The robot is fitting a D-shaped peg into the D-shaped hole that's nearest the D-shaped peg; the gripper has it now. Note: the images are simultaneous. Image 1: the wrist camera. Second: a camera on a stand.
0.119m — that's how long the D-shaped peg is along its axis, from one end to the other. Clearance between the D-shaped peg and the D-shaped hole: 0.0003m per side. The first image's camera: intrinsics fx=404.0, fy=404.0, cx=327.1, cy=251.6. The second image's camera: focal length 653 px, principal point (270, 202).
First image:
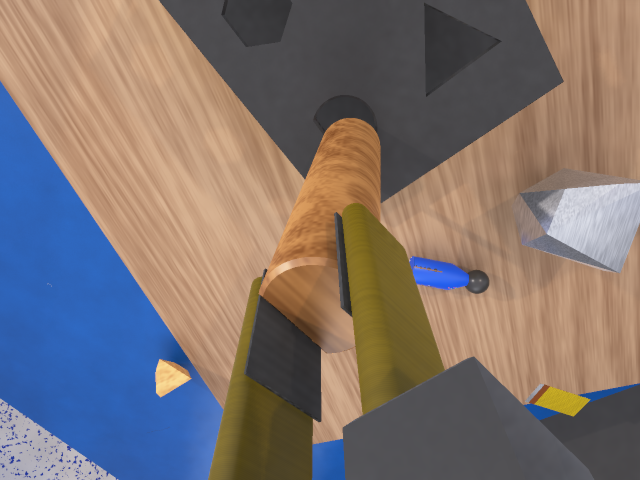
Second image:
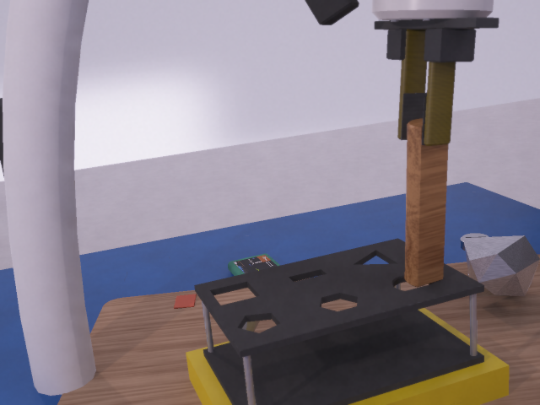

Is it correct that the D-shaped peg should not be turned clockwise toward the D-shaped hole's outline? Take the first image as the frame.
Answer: No

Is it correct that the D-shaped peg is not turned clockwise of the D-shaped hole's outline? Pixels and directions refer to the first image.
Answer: Yes

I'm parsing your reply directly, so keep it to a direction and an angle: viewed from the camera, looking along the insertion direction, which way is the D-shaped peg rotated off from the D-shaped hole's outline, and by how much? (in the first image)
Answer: counterclockwise 4°

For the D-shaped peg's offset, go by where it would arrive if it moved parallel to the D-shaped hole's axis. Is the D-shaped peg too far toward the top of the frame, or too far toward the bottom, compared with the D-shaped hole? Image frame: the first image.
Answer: Too far toward the bottom

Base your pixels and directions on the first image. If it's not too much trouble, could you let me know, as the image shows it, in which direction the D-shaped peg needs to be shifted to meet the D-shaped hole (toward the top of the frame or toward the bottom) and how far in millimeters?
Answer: Toward the top of the frame, 7.8 mm

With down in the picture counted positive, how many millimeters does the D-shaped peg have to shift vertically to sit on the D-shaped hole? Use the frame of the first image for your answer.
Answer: -7.8 mm

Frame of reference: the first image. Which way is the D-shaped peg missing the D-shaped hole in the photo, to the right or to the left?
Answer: It's missing it to the right.

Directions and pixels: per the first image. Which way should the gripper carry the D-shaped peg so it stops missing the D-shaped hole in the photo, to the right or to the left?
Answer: It should carry it to the left.

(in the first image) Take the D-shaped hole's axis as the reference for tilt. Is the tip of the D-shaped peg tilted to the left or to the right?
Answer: The tip is tilted to the right.

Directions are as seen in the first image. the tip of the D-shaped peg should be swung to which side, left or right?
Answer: left

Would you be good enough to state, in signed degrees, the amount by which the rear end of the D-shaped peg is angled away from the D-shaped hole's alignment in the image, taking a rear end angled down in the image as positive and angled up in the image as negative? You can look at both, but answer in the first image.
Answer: +3°
